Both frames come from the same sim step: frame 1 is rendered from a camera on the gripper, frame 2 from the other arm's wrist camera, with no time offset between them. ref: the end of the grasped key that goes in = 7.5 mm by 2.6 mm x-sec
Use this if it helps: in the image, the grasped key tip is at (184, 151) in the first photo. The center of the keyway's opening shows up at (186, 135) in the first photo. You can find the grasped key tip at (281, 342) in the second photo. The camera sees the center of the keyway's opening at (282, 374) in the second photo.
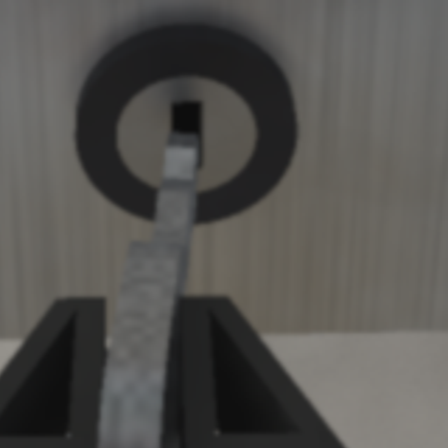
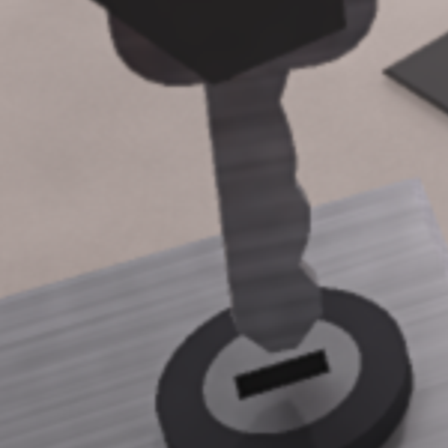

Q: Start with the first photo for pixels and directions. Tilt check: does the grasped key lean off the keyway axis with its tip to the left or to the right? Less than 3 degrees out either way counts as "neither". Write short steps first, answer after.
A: Tip at (184, 151)
30 mm back along its center line: (154, 362)
If it were straight, that would be at (196, 405)
The difference has a component of 39.8 px to the left
At about 13.77 px/mm, that's 39.8 / 13.77 = 2.9 mm
Its tail end leans asin(2.9 / 30) = 6° that way, so its tip points to the right
So: right

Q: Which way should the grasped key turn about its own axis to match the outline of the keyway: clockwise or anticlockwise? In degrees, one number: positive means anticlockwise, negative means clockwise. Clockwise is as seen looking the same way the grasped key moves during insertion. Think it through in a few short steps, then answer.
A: Across its tip, its midline runs from (170, 150) to (198, 152)
Matched to the keyway, that would run from (170, 150) to (198, 151)
So it's rolled about 1° clockwise
So: 1

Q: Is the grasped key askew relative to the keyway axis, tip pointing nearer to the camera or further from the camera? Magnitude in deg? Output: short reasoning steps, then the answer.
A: If it were straight, the grasped key would be seen about 37° from end-on
It's seen about 30° from end-on
Its tail end leans 37 - 30 = 7° nearer to the camera, so its tip points further from the camera
So: 7 degrees further

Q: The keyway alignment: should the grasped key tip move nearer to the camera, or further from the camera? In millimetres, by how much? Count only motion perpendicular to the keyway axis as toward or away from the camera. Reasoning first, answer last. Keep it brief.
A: The first photo: tip at (184, 151), keyway at (186, 135)
The second photo: tip at (281, 342), keyway at (282, 374)
Let g be the gap along the axis, d the offset away from the first photo's camera, and s the offset to the right in the first photo
s ≈ -0.3 mm
In the first photo it looks 1.4 mm out along the axis: 0.59 g + 0.81 d = 1.4
In the second photo it looks 2.6 mm out along the axis: 0.73 g - 0.03 d - 0.68 s = 2.6
Solving: g = 3.3 mm, d = -0.6 mm
So: 0.6 mm further

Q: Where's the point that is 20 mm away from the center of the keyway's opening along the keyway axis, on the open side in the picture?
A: (194, 282)

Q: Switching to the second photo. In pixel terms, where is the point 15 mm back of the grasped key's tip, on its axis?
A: (264, 192)

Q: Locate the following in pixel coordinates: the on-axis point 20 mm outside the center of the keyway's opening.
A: (232, 197)

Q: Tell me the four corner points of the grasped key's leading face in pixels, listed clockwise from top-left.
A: (266, 335), (292, 330), (297, 348), (270, 353)

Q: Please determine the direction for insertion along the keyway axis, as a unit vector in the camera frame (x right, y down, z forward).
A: [0.09, 0.82, 0.57]

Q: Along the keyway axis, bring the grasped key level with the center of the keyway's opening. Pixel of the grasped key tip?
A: (289, 369)

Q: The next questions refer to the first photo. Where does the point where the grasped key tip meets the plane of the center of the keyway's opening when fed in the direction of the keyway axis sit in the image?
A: (183, 130)

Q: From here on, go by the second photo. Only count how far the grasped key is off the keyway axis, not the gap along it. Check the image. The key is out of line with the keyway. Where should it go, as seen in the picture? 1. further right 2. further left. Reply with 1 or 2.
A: 2

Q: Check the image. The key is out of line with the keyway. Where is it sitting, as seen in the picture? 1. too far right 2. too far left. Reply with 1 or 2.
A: 1
